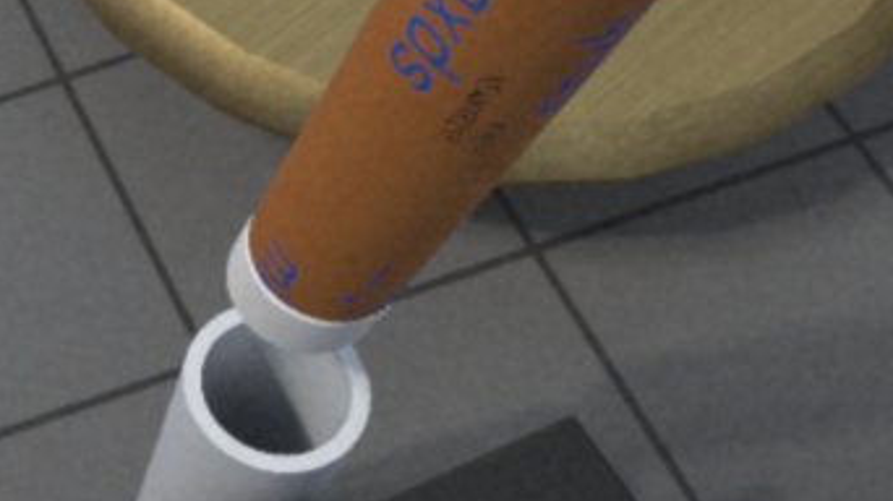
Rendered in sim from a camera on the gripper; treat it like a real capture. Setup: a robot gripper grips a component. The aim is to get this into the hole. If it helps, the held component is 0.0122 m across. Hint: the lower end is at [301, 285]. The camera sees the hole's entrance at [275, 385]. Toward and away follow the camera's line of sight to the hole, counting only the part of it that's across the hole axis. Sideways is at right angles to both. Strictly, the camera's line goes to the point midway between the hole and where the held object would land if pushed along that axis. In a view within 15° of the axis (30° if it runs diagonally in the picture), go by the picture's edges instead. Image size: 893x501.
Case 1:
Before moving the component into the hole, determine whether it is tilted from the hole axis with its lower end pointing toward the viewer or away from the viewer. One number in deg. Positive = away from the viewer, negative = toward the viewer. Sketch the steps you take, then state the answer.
Lower end at [301, 285]
30 mm back along its center line: [406, 139]
If it were straight, that would be at [381, 105]
The difference has a component of 21.5 px toward the viewer
At about 12.72 px/mm, that's 21.5 / 12.72 = 1.7 mm
Its top leans asin(1.7 / 30) = 3° that way, so its lower end points away from the viewer
=> 3
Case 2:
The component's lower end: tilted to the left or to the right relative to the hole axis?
left
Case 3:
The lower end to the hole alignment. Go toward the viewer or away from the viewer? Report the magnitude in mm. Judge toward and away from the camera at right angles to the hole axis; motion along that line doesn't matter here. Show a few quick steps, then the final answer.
Lower end at [301, 285], hole at [275, 385]
Gap along the axis ≈ 12.6 mm
Pushed straight in, it lands at [274, 344]
Its miss has a component of 36.9 px away from the viewer
Scale that way ≈ 10.5 px/mm
Offset = 36.9 / 10.5 = 3.5 mm
=> toward, 3.5 mm
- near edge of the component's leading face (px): [276, 338]
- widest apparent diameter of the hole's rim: 155 px
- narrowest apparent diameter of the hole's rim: 133 px
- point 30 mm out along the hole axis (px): [346, 236]
